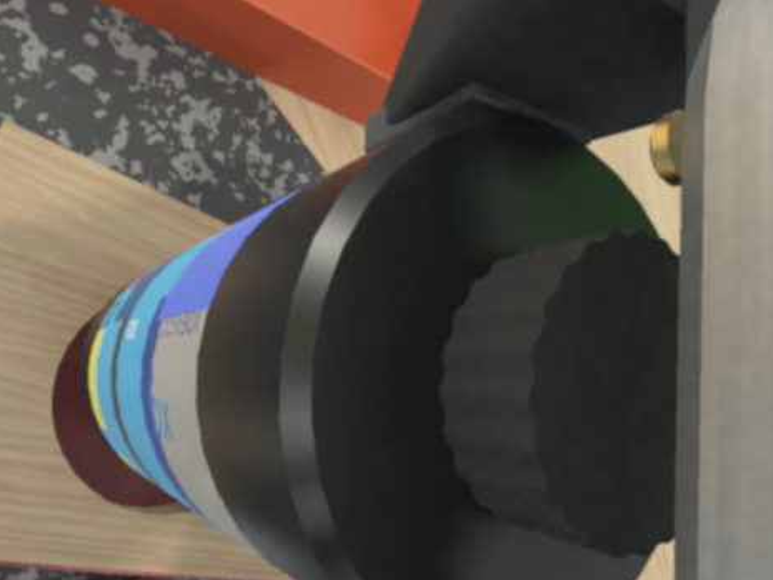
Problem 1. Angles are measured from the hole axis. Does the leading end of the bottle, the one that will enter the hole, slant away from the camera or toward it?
away

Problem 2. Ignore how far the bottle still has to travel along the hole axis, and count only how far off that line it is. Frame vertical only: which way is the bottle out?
Toward the top

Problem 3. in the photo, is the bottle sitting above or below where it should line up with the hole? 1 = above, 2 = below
1

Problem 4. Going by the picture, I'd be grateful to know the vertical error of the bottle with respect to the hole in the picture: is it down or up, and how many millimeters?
Up, 7.5 mm

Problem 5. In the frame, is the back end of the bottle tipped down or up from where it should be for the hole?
down

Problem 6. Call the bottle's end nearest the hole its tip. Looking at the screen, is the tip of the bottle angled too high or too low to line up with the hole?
Too high

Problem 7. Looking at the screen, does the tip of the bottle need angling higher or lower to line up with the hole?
Lower

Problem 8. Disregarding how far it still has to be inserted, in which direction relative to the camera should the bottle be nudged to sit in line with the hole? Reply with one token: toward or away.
toward

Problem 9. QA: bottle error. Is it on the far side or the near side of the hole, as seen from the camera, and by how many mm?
Far side, 4.5 mm

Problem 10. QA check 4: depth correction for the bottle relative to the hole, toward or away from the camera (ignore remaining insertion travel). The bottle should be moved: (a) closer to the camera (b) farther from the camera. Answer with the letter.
a
